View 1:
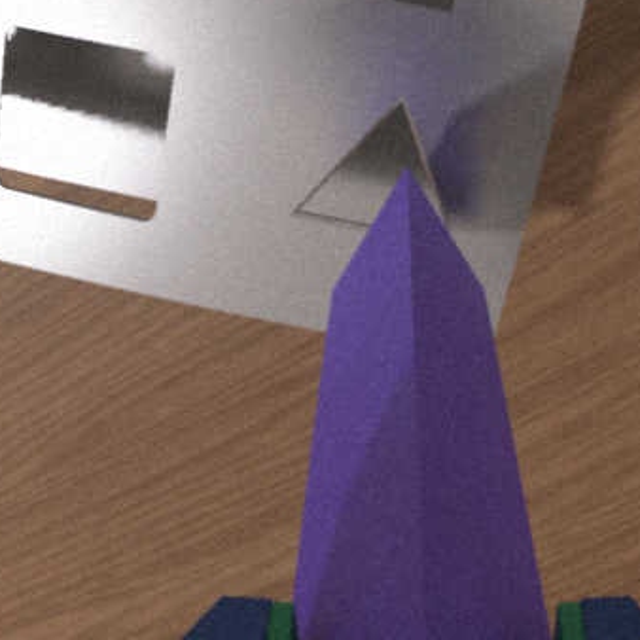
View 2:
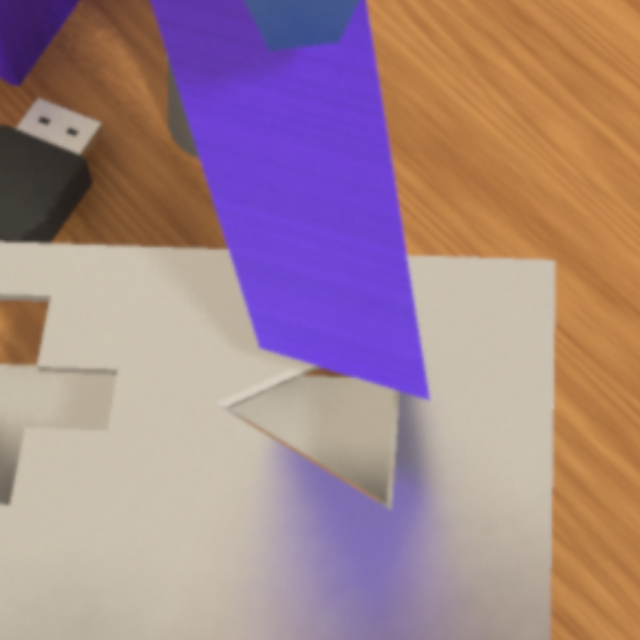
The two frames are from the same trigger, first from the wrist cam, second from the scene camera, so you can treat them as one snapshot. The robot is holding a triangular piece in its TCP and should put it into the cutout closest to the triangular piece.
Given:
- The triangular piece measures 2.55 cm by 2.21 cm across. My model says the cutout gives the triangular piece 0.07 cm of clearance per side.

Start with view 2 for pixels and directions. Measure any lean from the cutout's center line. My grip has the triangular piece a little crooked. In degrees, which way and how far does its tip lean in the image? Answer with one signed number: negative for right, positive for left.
-3°

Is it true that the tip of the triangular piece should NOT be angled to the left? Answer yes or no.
no

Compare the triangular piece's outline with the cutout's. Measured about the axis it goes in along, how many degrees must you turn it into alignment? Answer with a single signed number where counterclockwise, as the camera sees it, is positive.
-12 degrees

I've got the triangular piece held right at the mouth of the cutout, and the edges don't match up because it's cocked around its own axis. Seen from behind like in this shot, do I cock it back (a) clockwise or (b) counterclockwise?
a

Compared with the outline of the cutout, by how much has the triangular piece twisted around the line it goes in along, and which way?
Anticlockwise, 12°.

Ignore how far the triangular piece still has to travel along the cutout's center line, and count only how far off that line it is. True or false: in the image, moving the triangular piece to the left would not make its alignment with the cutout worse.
True

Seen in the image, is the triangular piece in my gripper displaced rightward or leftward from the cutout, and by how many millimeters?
Rightward, 5.2 mm

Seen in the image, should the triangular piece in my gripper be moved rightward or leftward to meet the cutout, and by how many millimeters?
Leftward, 5.2 mm

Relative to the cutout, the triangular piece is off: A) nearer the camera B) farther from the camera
B
